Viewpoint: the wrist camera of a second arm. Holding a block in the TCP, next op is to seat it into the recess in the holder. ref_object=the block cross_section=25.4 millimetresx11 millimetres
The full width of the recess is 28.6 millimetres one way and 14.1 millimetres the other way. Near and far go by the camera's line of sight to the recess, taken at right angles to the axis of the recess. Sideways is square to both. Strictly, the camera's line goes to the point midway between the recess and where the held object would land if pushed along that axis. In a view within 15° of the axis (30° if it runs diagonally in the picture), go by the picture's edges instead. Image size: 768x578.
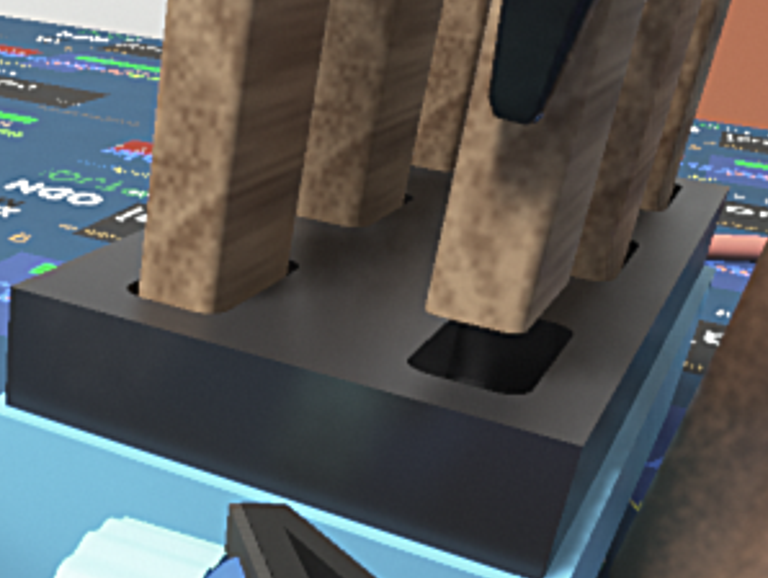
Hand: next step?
It's lined up and straight, so slide it straight in.

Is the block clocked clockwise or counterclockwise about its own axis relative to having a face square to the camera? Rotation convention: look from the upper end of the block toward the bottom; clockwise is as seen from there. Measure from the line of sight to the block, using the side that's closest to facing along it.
Clockwise
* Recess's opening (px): (493, 346)
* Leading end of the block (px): (500, 294)
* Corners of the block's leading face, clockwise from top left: (420, 311), (481, 259), (571, 278), (521, 336)
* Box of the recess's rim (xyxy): [398, 301, 578, 400]
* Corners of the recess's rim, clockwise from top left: (398, 366), (467, 301), (578, 328), (525, 400)
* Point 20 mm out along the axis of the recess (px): (536, 177)
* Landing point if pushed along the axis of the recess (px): (486, 347)
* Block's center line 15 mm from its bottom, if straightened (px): (532, 163)
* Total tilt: 0°
